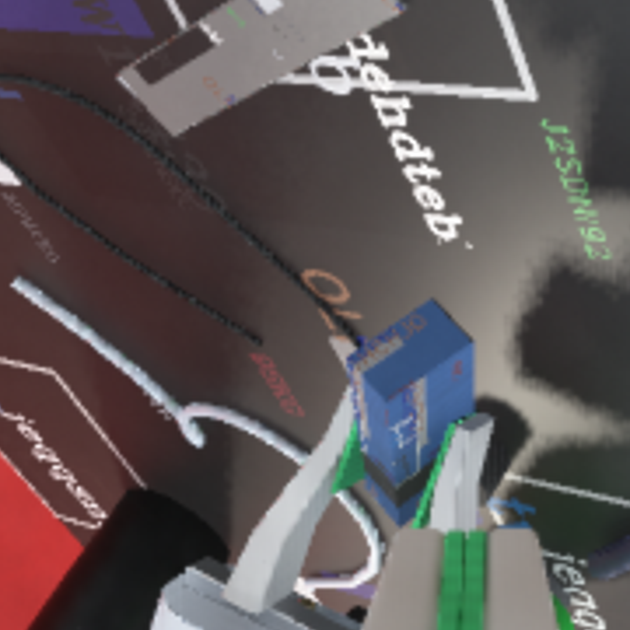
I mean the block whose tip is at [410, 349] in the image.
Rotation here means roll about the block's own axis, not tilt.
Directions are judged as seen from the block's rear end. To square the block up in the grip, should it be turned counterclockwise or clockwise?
Clockwise

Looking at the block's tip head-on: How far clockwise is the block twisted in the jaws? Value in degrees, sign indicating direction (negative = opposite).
22

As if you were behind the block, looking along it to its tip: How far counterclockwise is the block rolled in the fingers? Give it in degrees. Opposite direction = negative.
22

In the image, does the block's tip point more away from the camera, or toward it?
Toward

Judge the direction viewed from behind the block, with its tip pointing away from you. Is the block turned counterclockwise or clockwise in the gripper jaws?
Counterclockwise
